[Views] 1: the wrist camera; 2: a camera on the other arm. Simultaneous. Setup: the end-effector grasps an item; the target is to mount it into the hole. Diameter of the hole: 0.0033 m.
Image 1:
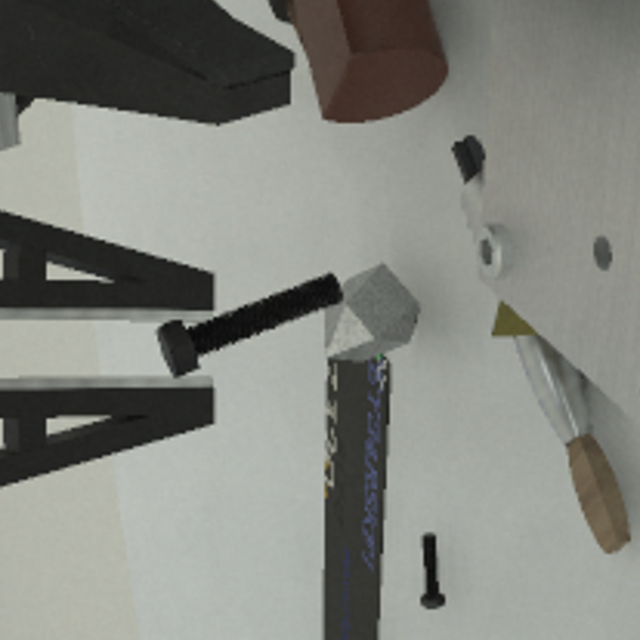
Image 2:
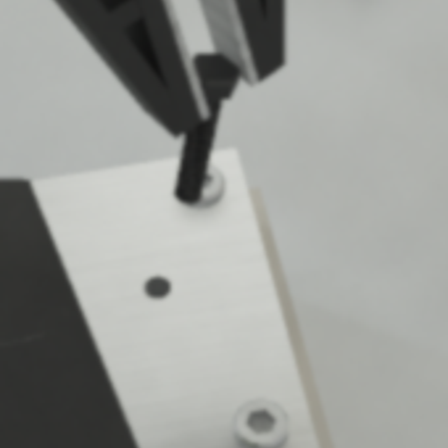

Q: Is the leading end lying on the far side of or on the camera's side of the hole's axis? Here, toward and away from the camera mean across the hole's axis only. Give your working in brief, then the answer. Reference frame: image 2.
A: Image 2: leading end at [187, 195], hole at [157, 287]
Image 1: leading end at [336, 287], hole at [602, 253]
Let g be the gap along the axis, d the offset away from image 2's camera, and s the offset to the right in image 2
s ≈ 3.8 mm
In image 2 it looks 8.9 mm out along the axis: 0.58 g + 0.82 d - 0.02 s = 8.9
In image 1 it looks 23.8 mm out along the axis: 0.87 g - 0.42 d + 0.26 s = 23.8
Solving: g = 23.5 mm, d = -5.7 mm
So: Camera's side

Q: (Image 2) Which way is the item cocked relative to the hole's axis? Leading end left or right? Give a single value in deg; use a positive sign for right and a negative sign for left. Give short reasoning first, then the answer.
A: Leading end at [187, 195]
10 mm back along its center line: [203, 119]
If it were straight, that would be at [184, 129]
The difference has a component of 20.0 px right
At about 10.56 px/mm, that's 20.0 / 10.56 = 1.9 mm
Its tail end leans asin(1.9 / 10) = 11° that way, so its leading end points left
So: -11

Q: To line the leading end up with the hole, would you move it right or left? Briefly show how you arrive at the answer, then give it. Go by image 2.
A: Leading end at [187, 195], hole at [157, 287]
Gap along the axis ≈ 23.5 mm
Pushed straight in, it lands at [193, 326]
Its miss has a component of 33.3 px right
Scale that way ≈ 8.84 px/mm
Offset = 33.3 / 8.84 = 3.8 mm
So: Left

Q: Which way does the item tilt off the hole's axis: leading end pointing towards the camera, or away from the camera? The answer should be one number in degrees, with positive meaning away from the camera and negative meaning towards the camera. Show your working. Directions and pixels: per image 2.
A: Leading end at [187, 195]
10 mm back along its center line: [203, 119]
If it were straight, that would be at [184, 129]
The difference has a component of 10.3 px away from the camera
At about 7.91 px/mm, that's 10.3 / 7.91 = 1.3 mm
Its tail end leans asin(1.3 / 10) = 7° that way, so its leading end points towards the camera
So: -7
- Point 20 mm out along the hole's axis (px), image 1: [398, 277]
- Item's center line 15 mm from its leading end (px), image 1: [181, 347]
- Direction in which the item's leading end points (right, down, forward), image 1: [0.87, -0.36, 0.34]
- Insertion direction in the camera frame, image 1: [0.93, -0.13, 0.35]
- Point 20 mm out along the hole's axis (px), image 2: [148, 176]
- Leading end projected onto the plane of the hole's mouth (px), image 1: [568, 259]

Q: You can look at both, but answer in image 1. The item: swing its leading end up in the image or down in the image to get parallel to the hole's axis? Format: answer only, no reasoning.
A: Down

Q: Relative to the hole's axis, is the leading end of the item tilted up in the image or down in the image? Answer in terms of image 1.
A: Up
